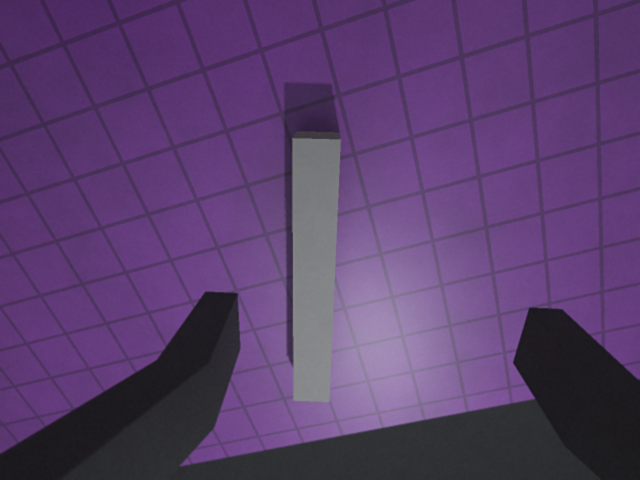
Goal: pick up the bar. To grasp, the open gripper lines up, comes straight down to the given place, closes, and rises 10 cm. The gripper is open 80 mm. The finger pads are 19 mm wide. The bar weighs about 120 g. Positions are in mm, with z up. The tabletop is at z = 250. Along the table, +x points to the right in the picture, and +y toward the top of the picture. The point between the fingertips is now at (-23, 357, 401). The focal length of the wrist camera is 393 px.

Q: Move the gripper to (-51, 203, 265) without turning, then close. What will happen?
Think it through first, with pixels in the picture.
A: Open fingertips: (258, 385) and (363, 391)
Their height above the table: 15 mm
Way in: clear.
The fingers overlap it by 11 mm from their tips.
Width at the pads: 26 mm
Once gripped, the pads press on it head-on.
Weight: about 120 g
Center of mass: (314, 279), 91 mm horizontally from the middle of where it's gripped
The pads can hold that.
Answer: It's held firmly, and lifts cleanly.
